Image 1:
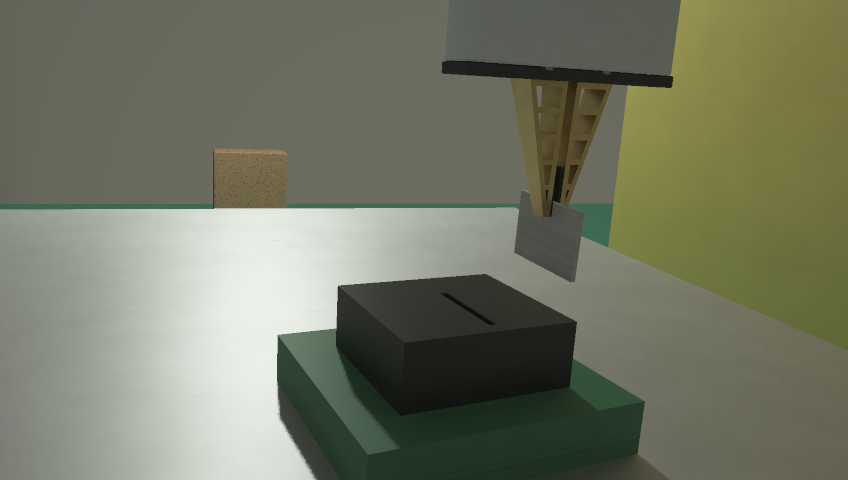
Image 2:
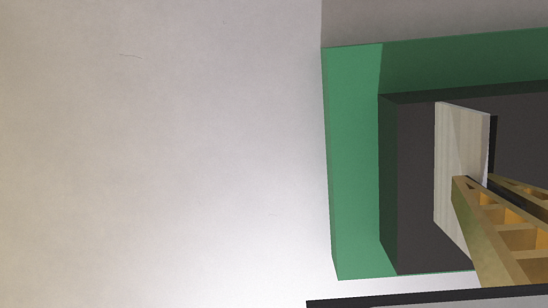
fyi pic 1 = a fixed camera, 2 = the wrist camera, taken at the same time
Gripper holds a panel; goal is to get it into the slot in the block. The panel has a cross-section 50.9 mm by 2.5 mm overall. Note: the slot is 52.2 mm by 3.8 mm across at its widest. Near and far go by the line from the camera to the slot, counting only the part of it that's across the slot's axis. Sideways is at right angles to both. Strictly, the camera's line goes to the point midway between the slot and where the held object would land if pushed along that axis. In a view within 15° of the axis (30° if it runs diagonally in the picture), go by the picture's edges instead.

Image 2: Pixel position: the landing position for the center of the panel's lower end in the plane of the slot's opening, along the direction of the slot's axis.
x=416, y=147

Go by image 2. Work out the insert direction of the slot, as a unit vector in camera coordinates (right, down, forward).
[0.01, -0.28, 0.96]

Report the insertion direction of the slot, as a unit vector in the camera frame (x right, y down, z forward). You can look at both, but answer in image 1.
[-0.06, 0.97, 0.22]

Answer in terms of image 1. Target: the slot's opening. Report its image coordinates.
x=467, y=307

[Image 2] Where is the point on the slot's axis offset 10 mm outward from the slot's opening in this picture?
x=502, y=176

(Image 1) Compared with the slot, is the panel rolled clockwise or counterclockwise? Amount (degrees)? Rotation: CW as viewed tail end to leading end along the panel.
0°

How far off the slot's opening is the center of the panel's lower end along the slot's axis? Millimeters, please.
23.9 mm

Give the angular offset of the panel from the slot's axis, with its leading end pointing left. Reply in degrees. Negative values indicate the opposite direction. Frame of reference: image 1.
+1

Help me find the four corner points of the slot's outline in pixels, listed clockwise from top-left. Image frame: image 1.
x=441, y=293, x=447, y=293, x=496, y=324, x=490, y=324

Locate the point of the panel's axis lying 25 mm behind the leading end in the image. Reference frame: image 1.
x=548, y=220

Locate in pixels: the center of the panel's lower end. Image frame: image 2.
x=437, y=163

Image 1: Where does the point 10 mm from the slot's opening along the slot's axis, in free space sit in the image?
x=468, y=289

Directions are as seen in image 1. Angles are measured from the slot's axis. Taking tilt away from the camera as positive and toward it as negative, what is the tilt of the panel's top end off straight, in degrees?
-2°

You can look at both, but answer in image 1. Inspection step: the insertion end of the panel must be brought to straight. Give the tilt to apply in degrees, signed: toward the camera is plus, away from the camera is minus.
2°

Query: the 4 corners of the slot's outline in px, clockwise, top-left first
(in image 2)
x=490, y=116, x=498, y=115, x=490, y=218, x=482, y=218

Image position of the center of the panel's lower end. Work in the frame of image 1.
x=542, y=266

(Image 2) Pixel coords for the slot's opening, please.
x=490, y=169

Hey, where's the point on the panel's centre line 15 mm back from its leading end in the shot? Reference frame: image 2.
x=453, y=174

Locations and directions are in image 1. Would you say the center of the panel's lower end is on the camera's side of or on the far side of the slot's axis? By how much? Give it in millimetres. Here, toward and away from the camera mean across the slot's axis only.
Far side, 8.2 mm

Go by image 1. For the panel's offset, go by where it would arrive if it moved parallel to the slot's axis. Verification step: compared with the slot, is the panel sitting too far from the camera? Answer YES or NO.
YES

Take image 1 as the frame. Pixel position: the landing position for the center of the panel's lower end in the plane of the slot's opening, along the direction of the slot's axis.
x=538, y=310
